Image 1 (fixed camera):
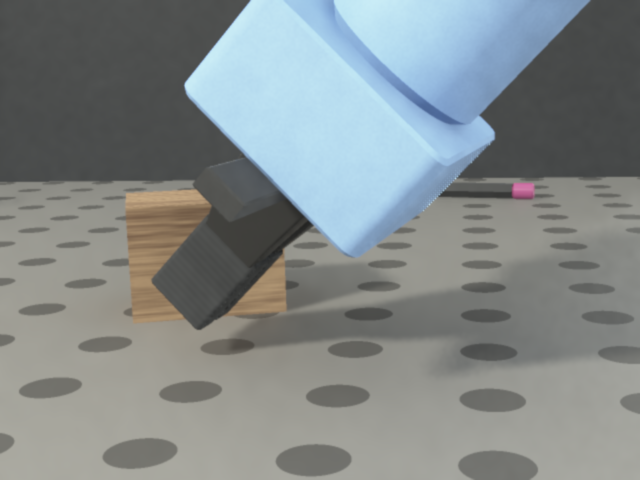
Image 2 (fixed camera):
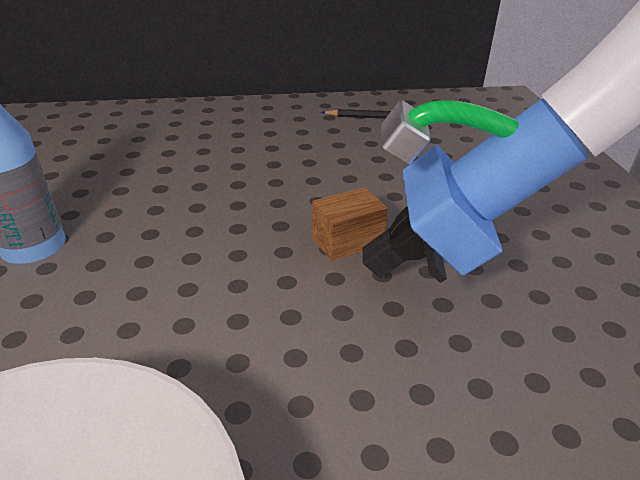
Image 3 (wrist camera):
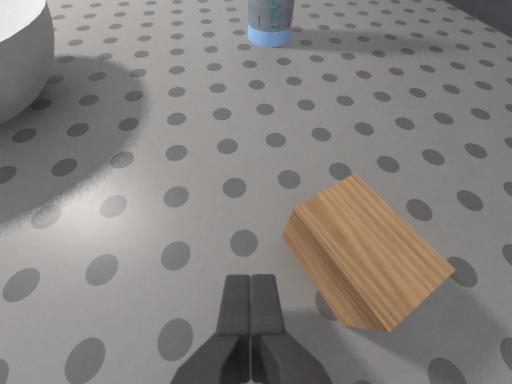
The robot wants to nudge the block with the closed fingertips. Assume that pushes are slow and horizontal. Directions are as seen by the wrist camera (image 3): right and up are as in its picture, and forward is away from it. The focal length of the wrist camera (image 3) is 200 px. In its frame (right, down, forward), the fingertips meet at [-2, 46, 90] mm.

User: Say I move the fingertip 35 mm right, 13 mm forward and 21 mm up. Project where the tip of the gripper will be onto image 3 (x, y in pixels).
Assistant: [319, 240]

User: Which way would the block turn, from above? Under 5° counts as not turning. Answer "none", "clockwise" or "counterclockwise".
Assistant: clockwise

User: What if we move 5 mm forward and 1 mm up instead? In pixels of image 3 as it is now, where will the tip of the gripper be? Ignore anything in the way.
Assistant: [250, 286]

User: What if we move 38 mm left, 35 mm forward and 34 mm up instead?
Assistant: [190, 210]
